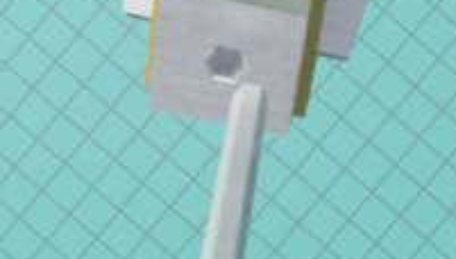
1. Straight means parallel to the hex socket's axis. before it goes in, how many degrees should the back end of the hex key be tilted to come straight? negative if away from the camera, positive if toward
-9°
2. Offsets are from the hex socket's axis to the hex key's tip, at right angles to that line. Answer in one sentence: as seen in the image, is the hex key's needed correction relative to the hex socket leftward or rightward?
Its needed correction is leftward.
